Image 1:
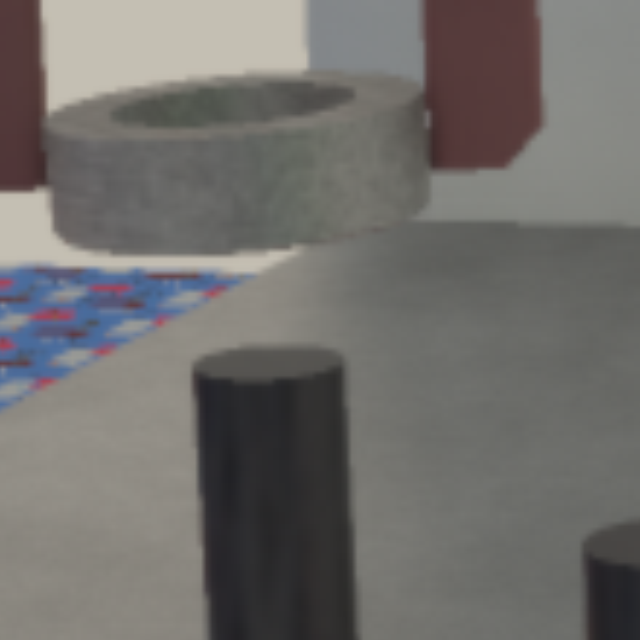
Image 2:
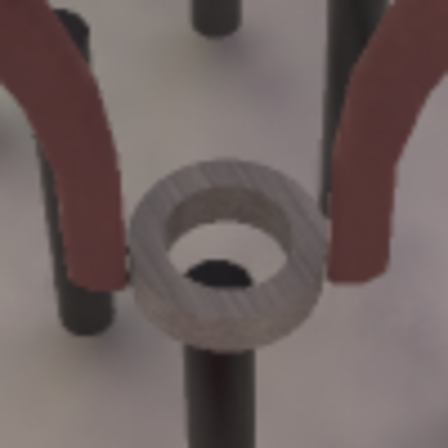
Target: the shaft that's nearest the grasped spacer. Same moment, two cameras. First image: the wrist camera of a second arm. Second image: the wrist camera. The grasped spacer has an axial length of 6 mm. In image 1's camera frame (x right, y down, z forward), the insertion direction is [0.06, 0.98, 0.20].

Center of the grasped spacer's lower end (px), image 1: (242, 217)
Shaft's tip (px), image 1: (268, 362)
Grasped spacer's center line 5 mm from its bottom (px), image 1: (233, 120)
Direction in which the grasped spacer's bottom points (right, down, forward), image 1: [0.09, 0.98, 0.20]
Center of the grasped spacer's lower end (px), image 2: (226, 272)
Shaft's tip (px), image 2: (216, 289)
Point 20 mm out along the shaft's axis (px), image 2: (213, 166)
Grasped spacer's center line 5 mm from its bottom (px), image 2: (227, 241)
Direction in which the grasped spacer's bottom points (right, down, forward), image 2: [-0.06, 0.58, 0.81]
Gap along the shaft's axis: 7 mm
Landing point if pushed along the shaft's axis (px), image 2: (227, 312)
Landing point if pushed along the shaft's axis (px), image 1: (249, 350)
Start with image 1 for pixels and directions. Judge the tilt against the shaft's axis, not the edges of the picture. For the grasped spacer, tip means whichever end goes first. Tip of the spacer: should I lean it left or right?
Left.
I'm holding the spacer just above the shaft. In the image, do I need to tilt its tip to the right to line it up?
No
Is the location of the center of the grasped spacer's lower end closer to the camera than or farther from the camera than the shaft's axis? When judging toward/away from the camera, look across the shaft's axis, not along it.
Farther
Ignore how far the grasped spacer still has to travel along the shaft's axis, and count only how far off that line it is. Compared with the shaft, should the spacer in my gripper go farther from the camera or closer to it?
It should go closer to the camera.
